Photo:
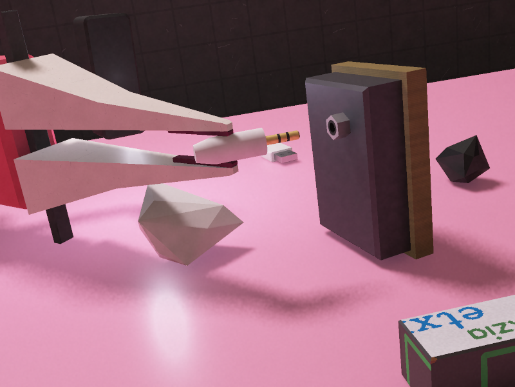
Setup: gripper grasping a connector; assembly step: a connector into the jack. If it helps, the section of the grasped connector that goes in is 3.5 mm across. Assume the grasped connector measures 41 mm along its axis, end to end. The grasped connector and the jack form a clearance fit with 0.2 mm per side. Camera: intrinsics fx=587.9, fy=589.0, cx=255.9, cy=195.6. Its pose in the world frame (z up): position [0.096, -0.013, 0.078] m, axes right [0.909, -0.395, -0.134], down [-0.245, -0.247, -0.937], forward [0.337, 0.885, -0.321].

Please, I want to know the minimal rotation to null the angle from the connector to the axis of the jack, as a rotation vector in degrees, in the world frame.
[0, 0, 10]
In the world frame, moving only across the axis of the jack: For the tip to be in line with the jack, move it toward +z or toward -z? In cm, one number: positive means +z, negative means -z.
0.0
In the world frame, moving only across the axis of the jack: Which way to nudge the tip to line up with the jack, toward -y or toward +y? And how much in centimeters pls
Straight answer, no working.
-y, 0.2 cm
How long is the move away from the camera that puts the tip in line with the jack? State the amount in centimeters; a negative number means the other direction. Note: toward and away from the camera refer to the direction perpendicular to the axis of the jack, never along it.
-0.2
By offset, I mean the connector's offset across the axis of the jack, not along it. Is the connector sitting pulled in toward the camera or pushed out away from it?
Pushed out away from the camera, 2 mm.
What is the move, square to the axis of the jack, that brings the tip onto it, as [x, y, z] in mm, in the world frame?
[0.0, -1.9, 0.1]
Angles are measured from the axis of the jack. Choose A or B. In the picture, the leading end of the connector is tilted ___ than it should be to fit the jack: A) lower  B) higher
A
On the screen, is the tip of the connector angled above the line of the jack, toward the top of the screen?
No
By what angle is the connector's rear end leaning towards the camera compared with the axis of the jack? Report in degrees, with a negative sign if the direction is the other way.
-10
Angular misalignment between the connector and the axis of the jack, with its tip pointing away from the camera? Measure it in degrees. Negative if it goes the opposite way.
-10
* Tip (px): (298, 134)
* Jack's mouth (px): (332, 127)
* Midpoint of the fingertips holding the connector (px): (232, 148)
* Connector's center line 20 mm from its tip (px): (248, 144)
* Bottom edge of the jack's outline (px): (333, 132)
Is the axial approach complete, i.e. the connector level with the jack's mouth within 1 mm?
No
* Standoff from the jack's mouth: 1.4 cm
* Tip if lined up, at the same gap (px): (301, 135)
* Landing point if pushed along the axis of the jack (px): (329, 127)
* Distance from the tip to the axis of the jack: 0.2 cm
